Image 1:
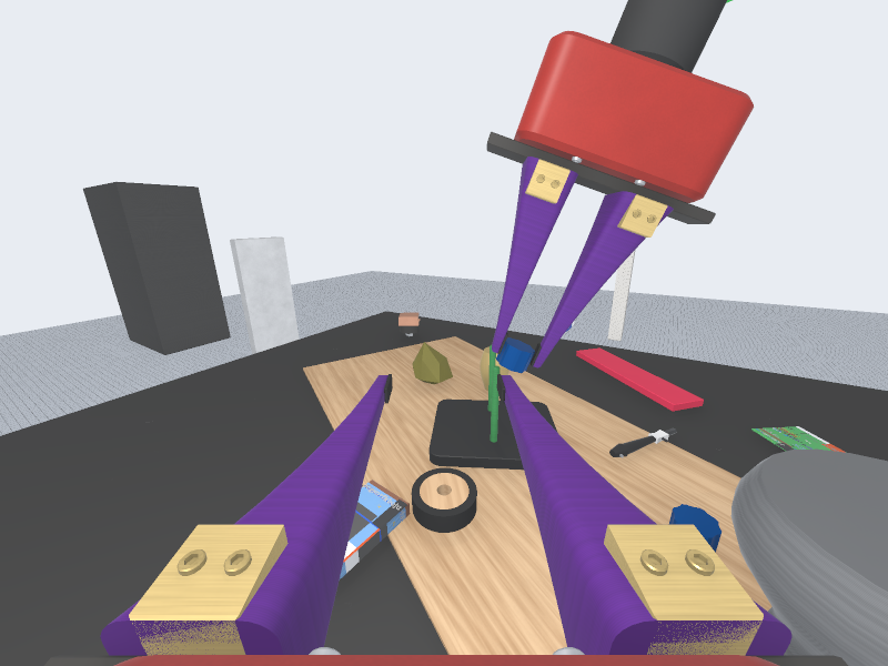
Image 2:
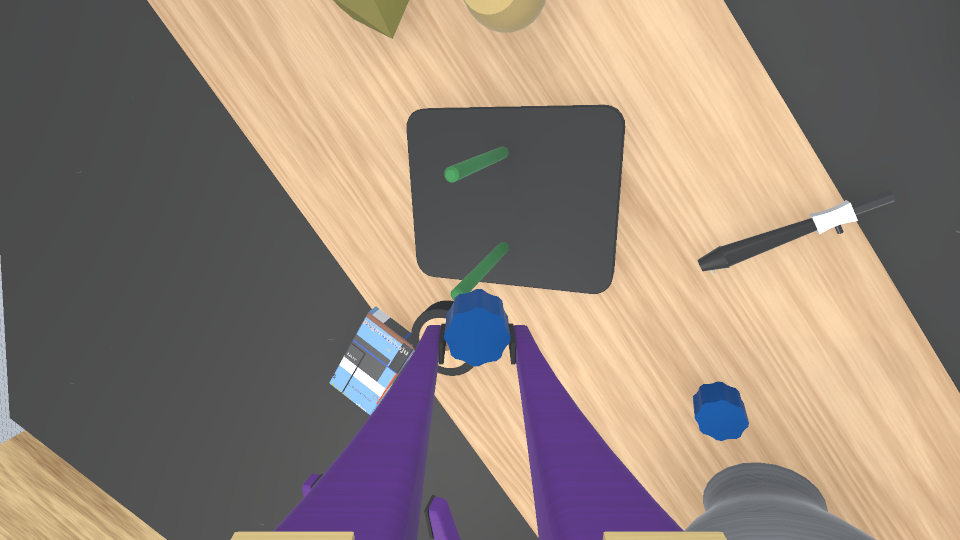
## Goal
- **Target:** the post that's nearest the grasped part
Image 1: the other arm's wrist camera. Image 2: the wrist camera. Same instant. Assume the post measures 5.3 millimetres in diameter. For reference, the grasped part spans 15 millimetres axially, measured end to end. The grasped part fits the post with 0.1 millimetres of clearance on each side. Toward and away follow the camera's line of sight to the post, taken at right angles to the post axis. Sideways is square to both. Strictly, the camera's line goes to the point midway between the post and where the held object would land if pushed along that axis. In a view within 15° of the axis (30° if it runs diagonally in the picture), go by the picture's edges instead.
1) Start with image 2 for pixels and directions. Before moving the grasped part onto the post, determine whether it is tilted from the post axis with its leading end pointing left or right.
left
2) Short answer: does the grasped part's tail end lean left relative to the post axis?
no
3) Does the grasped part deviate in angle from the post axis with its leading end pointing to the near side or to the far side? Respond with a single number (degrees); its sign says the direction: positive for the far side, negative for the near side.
13
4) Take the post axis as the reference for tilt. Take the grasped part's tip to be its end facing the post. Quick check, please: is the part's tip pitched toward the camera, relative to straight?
No
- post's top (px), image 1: [496, 366]
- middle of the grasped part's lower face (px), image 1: [510, 364]
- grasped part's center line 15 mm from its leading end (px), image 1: [519, 345]
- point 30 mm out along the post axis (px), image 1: [497, 325]
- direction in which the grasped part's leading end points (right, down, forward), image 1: [-0.32, 0.89, 0.32]
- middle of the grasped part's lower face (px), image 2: [477, 316]
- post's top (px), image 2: [456, 296]
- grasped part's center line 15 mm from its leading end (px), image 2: [477, 337]
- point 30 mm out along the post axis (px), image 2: [419, 333]
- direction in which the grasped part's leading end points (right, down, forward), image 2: [0.00, -0.35, 0.94]
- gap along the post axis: 4 mm
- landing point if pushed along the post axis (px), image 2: [480, 312]
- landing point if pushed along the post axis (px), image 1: [510, 370]
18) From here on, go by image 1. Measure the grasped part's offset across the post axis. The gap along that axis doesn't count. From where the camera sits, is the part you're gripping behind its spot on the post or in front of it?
In front
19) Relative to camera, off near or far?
Near
